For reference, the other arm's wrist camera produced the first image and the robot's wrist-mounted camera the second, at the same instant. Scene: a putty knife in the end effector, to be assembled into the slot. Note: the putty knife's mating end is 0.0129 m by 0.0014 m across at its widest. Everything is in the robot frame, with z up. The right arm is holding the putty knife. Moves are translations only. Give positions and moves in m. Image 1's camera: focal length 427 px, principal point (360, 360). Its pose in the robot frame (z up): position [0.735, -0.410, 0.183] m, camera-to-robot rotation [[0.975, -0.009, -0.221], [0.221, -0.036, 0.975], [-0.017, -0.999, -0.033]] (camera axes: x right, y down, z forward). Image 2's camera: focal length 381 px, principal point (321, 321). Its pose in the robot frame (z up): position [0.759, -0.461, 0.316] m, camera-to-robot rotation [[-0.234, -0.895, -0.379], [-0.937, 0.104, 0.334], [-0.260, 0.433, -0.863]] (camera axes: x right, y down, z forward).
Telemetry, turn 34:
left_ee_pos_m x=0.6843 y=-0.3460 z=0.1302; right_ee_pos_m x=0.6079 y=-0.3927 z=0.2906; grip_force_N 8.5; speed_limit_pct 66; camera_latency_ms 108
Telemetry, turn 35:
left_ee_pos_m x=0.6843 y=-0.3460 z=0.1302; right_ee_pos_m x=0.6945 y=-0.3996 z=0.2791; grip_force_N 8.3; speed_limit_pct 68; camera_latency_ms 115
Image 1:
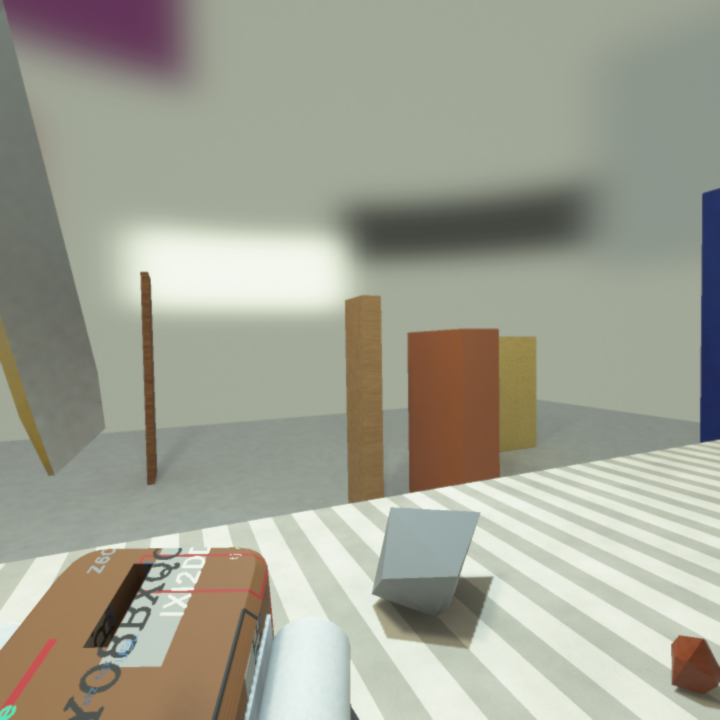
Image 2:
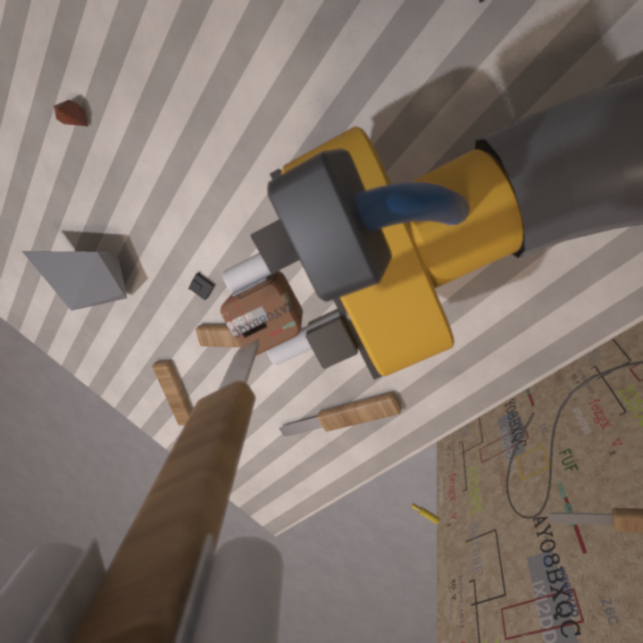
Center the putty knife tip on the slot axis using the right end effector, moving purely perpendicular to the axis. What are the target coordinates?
x=0.6924 y=-0.3973 z=0.2800
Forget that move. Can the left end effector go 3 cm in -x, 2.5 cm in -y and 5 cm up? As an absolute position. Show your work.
Now at x=0.6843 y=-0.3460 z=0.1302
Move by x=-0.0300 y=-0.0250 z=0.0500
x: 0.6843 - 0.0300 = 0.6543
y: -0.3460 - 0.0250 = -0.3710
z: 0.1302 + 0.0500 = 0.1802
Final answer: x=0.6543 y=-0.3710 z=0.1802
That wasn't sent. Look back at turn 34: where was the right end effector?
x=0.6079 y=-0.3927 z=0.2906
